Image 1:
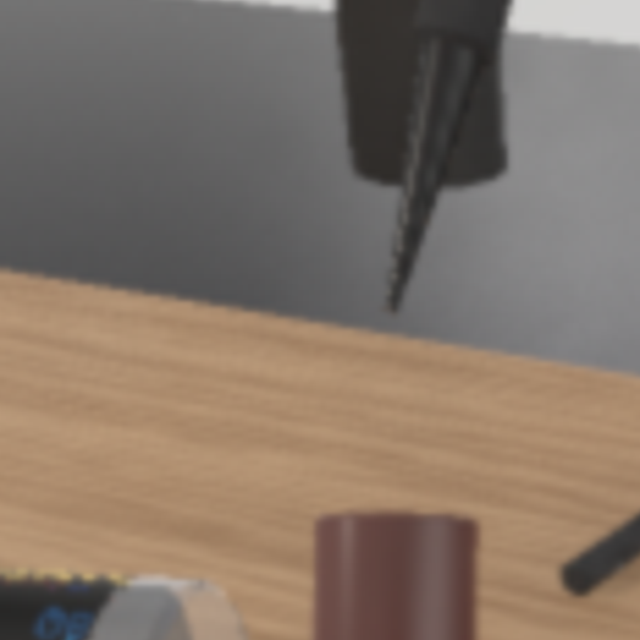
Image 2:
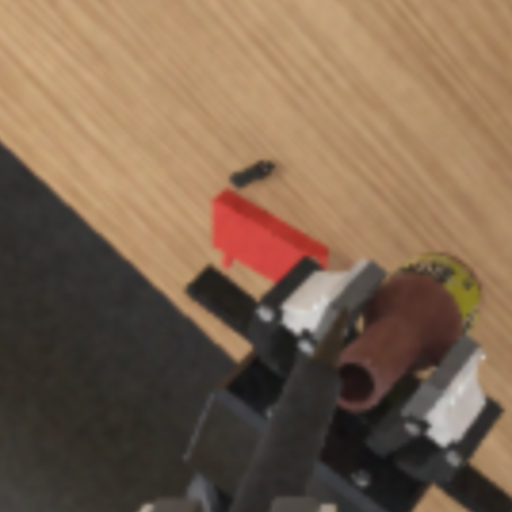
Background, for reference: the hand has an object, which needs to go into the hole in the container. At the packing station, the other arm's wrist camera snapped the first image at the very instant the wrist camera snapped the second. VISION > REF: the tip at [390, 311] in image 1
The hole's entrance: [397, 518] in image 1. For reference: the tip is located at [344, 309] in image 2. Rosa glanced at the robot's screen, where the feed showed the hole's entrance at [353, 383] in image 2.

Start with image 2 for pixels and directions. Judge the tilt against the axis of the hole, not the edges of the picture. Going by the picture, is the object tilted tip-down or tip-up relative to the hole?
tip-up
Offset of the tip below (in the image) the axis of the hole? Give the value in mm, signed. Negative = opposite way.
-28.4
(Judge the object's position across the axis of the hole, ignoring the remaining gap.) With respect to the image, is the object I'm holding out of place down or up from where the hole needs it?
up
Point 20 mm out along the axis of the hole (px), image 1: [399, 319]
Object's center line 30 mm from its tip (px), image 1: [449, 71]
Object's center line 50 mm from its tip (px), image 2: [297, 429]
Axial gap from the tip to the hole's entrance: 27.4 mm
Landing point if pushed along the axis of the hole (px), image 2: [384, 277]
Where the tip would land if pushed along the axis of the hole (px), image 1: [388, 540]
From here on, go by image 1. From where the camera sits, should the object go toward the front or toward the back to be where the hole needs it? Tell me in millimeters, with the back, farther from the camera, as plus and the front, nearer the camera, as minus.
-30.1 mm
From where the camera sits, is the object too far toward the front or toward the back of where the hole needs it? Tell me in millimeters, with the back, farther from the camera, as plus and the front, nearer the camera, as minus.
+30.1 mm
